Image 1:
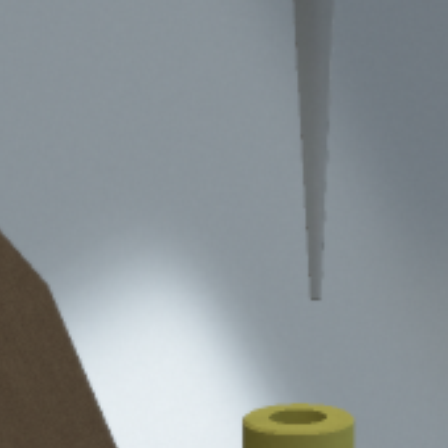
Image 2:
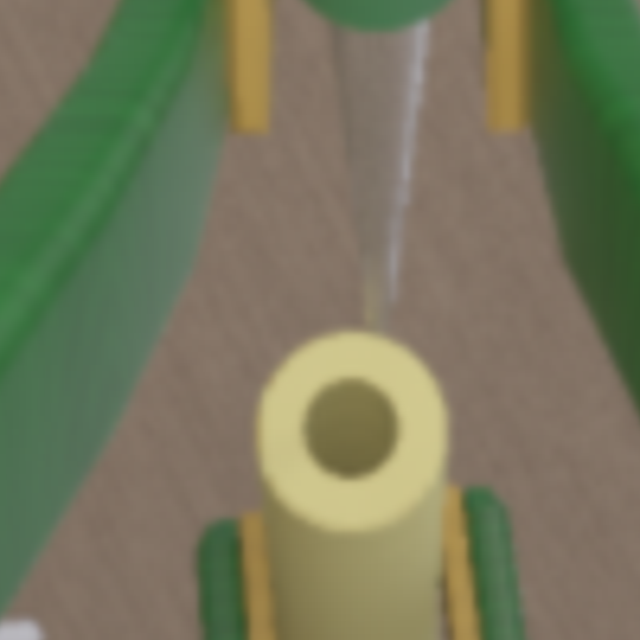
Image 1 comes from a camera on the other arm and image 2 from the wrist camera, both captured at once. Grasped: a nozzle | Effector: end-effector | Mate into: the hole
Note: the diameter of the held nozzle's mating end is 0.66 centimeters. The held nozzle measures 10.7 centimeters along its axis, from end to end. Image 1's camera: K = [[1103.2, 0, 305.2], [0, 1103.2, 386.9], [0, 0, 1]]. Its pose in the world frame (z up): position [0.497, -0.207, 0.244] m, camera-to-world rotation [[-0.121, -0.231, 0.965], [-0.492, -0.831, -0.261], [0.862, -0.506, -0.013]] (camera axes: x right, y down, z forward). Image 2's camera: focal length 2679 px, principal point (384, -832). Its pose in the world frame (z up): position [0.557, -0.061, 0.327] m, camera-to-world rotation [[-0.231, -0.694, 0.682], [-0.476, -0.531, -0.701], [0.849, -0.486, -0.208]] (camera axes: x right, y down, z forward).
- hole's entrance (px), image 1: (298, 416)
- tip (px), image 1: (315, 299)
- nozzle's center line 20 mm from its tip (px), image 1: (314, 130)
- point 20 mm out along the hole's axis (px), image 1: (296, 254)
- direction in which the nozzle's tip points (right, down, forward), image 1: [0.01, 0.97, 0.23]
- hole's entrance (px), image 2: (351, 427)
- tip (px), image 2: (379, 325)
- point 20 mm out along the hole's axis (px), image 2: (348, 319)
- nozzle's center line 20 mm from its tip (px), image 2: (378, 202)
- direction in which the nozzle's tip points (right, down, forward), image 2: [0.00, 0.70, 0.71]
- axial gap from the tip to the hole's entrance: 14.3 mm
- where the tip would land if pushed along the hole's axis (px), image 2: (379, 402)
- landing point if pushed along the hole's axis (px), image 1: (316, 413)
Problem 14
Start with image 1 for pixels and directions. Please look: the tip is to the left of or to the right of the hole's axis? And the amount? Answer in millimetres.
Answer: right, 2.3 mm
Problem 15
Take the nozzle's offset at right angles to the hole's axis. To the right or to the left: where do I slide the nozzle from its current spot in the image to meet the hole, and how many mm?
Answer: To the left, 2.3 mm
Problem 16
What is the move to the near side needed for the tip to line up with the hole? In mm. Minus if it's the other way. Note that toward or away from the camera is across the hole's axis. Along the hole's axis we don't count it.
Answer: 1.5
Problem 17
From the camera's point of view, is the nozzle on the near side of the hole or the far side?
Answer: The far side.
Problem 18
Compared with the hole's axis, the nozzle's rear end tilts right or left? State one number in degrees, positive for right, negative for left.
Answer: 0
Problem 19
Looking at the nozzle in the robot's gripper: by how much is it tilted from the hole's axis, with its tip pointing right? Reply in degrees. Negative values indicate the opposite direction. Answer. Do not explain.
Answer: 0
